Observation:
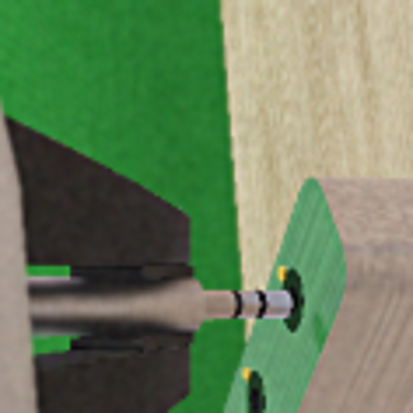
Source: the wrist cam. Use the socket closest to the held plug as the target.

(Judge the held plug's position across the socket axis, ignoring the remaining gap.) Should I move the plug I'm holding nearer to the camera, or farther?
I should move it farther.
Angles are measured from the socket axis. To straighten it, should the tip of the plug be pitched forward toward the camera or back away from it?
The tip should be pitched forward toward the camera.
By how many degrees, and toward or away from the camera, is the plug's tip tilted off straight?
16 degrees, away from the camera.
